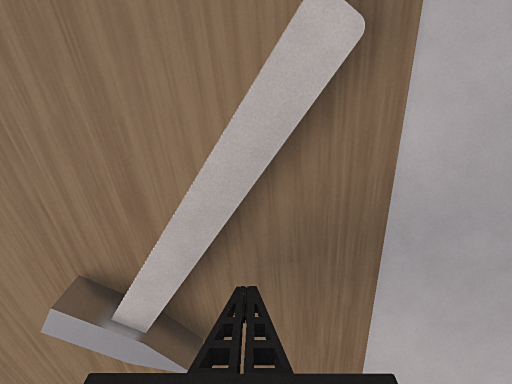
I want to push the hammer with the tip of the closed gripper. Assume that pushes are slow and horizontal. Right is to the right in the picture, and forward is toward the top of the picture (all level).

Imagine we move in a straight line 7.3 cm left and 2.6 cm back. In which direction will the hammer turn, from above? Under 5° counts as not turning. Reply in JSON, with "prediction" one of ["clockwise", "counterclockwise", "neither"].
{"prediction": "counterclockwise"}
